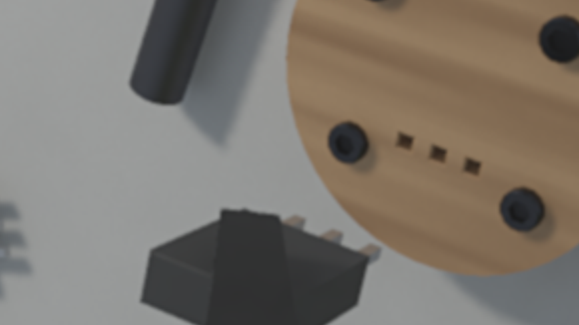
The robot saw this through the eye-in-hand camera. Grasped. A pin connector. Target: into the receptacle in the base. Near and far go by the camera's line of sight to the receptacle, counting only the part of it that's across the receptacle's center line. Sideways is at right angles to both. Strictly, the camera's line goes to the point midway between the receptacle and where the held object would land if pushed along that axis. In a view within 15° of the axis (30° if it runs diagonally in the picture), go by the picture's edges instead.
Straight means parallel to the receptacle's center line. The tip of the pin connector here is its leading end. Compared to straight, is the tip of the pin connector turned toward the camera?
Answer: No
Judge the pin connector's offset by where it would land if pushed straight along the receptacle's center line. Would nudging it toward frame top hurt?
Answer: No
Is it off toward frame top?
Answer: No
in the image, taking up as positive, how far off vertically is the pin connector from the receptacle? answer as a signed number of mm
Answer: -1.7 mm
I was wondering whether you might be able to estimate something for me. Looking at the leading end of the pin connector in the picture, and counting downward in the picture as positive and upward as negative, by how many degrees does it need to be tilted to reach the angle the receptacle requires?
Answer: -2°
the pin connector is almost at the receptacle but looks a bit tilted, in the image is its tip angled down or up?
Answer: its tip is angled down.
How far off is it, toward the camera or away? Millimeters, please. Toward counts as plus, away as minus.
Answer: +0.7 mm
